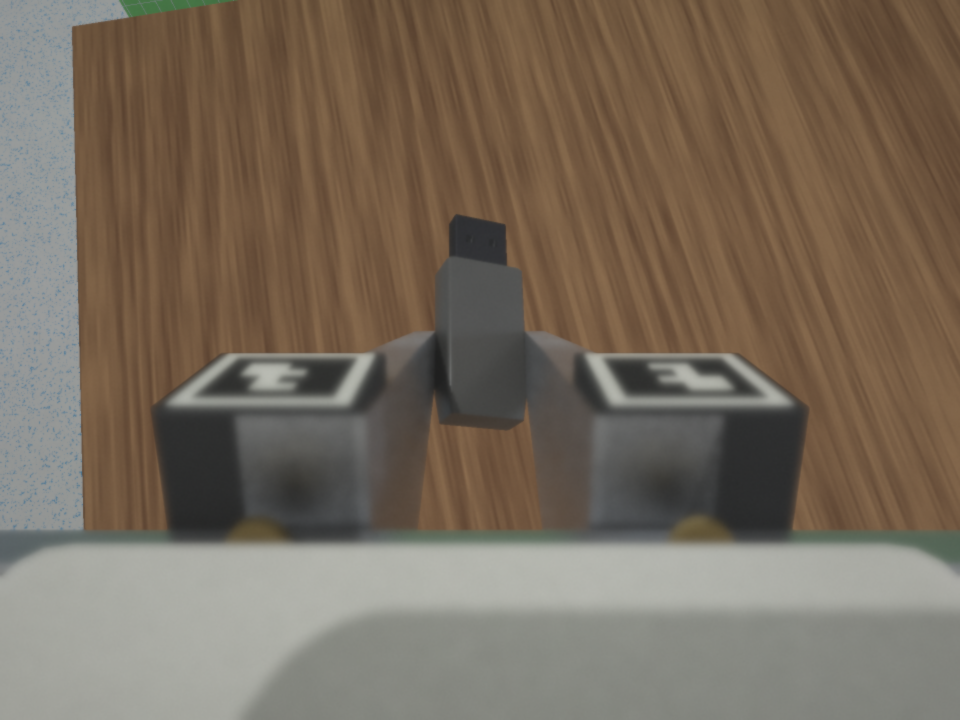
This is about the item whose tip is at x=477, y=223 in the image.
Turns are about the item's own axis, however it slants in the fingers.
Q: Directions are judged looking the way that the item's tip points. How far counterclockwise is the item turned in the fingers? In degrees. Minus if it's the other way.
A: -22
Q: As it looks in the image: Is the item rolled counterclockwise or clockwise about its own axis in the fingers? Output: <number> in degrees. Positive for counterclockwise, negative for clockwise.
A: -22
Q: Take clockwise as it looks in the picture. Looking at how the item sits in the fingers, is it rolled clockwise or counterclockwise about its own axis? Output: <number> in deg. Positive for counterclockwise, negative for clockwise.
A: -22
